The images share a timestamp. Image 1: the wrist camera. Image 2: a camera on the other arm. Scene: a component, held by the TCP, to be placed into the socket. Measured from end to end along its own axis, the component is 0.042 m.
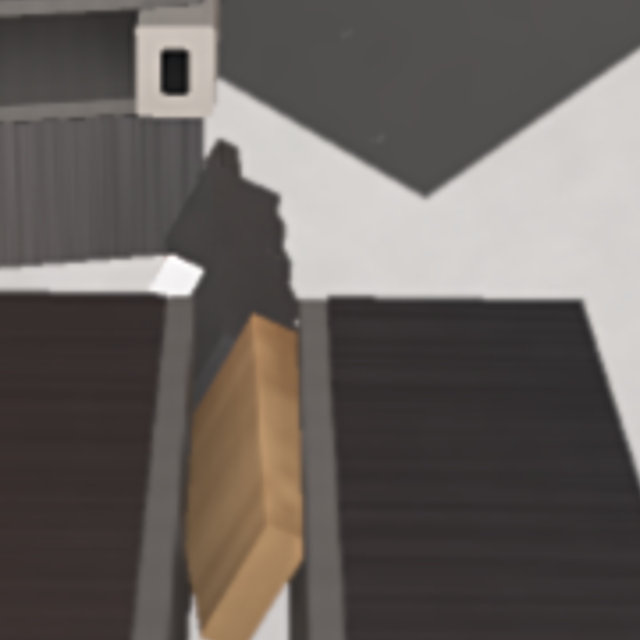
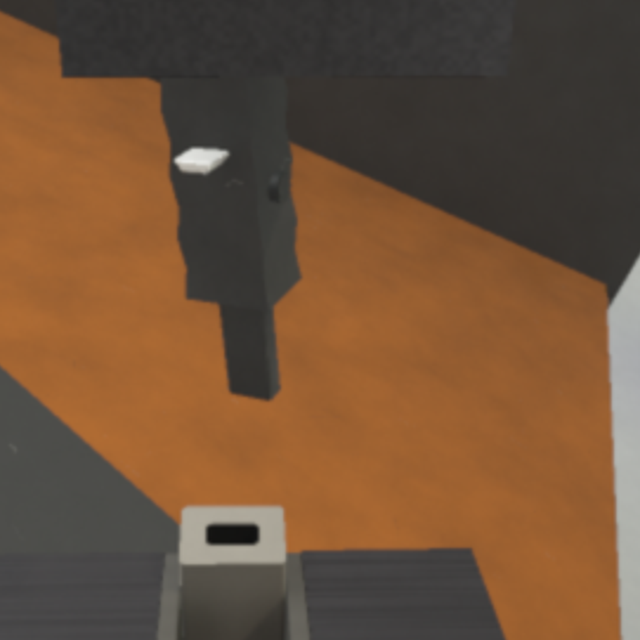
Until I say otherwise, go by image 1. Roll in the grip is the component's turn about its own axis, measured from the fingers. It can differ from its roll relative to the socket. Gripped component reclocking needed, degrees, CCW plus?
+27°
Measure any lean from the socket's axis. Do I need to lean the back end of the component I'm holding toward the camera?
No.
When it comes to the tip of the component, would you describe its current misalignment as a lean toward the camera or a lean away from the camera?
Away
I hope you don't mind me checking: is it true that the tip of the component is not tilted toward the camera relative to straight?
Yes
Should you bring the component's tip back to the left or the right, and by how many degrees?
The right, 4°
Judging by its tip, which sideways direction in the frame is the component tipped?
Left
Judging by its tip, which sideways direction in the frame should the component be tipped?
Right
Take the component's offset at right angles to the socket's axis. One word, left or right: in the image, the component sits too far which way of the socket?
right
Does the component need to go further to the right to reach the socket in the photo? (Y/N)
N
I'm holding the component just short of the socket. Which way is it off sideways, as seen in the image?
Right.
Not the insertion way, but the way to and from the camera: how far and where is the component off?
1 mm too far from the camera
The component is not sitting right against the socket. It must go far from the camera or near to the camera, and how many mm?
Near to the camera, by 1 mm.
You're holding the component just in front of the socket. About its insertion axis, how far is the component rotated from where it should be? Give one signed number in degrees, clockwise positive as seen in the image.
+27°
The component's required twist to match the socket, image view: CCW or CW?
CCW
